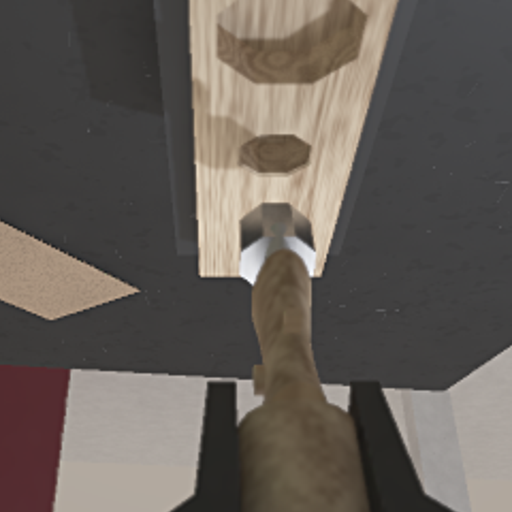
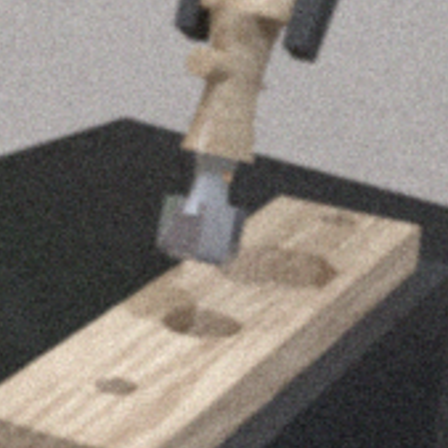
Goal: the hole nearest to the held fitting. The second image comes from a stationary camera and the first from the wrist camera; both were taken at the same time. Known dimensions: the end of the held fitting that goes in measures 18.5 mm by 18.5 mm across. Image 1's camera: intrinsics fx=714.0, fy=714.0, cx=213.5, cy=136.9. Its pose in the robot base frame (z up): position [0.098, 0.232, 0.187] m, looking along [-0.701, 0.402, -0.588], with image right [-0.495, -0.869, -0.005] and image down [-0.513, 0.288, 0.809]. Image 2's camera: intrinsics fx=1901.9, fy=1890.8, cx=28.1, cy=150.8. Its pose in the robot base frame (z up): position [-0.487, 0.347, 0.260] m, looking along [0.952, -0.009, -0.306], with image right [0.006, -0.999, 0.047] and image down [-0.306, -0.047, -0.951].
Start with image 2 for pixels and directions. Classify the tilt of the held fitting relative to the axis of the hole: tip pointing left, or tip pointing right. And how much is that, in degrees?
left, 8°
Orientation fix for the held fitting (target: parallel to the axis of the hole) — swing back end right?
no
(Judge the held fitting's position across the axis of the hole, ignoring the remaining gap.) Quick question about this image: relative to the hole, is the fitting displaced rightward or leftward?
It's displaced leftward.
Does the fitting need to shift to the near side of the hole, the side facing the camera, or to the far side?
far
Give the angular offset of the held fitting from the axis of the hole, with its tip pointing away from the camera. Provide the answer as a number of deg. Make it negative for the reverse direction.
-17
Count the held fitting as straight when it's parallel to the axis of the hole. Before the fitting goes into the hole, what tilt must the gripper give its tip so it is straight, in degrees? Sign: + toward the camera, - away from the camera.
-17°
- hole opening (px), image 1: [275, 156]
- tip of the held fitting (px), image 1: [273, 225]
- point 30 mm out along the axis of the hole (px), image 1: [280, 255]
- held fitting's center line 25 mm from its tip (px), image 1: [280, 297]
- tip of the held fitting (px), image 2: [194, 259]
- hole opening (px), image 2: [202, 322]
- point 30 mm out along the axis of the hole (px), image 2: [211, 208]
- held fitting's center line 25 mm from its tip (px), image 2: [216, 159]
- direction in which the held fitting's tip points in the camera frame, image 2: [-0.21, 0.98, 0.02]
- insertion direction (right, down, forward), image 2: [-0.05, 0.95, 0.31]
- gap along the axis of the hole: 18.3 mm
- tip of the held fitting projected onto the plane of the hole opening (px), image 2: [189, 328]
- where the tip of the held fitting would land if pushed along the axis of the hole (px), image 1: [270, 168]
